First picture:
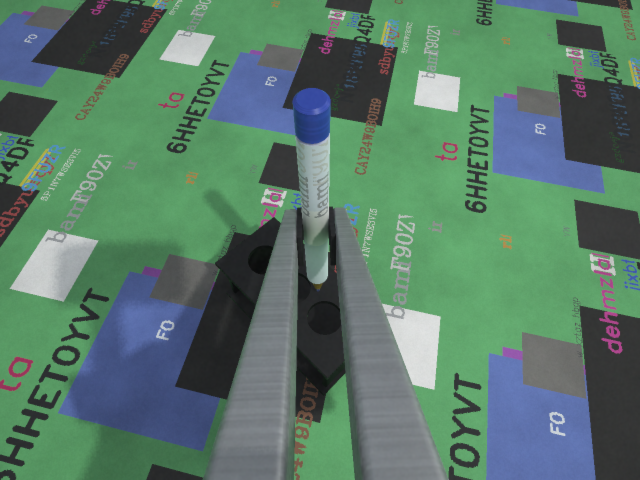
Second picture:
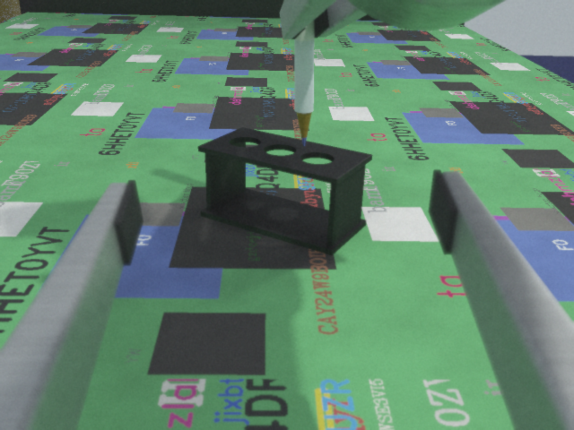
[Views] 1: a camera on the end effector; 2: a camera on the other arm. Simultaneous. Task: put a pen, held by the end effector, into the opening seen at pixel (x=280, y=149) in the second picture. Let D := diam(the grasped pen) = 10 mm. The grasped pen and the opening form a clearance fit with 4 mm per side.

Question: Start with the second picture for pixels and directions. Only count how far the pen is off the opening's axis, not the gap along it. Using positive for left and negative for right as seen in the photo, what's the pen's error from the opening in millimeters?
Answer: -13.0 mm

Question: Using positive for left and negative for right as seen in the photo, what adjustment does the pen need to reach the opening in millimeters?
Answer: +13.0 mm

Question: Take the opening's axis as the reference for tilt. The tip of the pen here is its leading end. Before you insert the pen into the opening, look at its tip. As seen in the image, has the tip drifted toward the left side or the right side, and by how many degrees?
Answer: The right side, 2 degrees

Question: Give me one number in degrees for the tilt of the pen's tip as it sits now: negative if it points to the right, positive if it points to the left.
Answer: -2°
